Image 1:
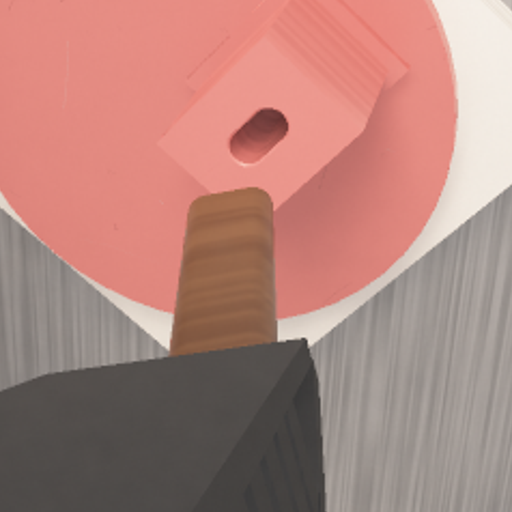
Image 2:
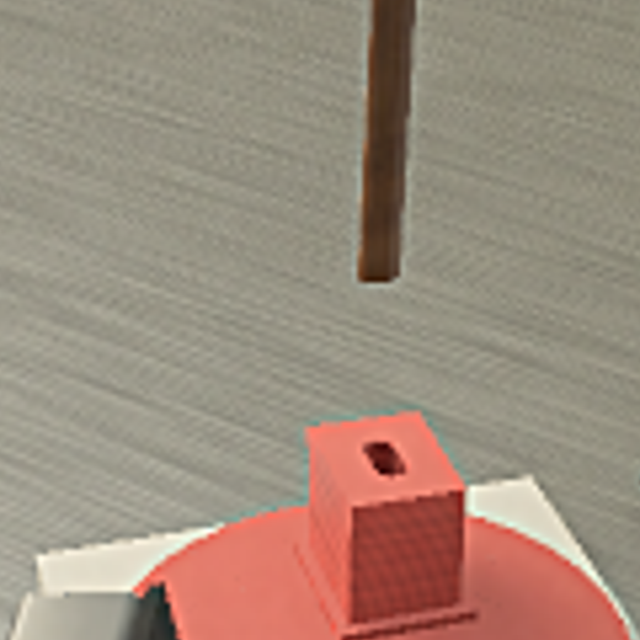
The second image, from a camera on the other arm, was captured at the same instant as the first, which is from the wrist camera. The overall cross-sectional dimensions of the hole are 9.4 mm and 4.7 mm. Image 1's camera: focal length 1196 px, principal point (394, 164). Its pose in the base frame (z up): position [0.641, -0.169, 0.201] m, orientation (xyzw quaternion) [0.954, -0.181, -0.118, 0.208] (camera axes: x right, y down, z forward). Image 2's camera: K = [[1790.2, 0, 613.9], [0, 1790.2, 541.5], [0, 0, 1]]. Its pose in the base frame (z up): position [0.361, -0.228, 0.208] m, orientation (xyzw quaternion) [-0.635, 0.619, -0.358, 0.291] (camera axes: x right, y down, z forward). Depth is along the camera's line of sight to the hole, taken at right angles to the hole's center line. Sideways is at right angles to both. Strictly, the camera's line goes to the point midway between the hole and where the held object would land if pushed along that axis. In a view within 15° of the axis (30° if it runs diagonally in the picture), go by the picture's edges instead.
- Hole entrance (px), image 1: (257, 137)
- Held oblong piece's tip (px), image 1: (230, 210)
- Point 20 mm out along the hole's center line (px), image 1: (213, 211)
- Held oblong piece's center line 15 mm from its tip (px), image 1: (227, 271)
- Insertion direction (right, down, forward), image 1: [0.15, -0.44, 0.89]
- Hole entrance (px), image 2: (385, 457)
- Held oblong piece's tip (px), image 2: (378, 277)
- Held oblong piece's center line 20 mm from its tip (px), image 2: (386, 130)
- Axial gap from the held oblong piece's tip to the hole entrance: 26.2 mm
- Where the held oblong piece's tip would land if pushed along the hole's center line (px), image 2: (375, 437)
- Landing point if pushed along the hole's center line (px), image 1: (287, 111)

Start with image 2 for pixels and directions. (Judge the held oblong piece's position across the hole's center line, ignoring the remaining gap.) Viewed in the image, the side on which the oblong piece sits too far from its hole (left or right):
Left

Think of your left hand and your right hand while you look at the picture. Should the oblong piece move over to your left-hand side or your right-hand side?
It should move over to the right-hand side.

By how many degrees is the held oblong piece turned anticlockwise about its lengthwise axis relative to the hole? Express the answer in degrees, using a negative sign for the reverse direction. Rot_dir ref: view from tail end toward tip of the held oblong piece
-37

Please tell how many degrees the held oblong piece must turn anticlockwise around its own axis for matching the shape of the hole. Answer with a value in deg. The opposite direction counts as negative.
37

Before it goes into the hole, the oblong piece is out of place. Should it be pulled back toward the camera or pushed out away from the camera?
Pulled back

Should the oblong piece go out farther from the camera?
No

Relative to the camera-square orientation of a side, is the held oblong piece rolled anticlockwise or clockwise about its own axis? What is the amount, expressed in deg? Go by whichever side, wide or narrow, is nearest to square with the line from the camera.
Hard to tell from this view: somewhere between 29° clockwise and 7° anticlockwise. A closer look or another angle would help.

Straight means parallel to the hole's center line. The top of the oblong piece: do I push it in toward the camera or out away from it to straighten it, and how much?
In toward the camera, 16 degrees

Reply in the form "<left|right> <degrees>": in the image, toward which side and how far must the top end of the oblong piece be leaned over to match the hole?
left 2

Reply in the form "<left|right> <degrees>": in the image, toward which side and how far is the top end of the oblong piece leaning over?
right 2

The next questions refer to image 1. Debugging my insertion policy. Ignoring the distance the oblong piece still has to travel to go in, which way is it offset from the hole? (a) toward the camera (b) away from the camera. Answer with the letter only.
a
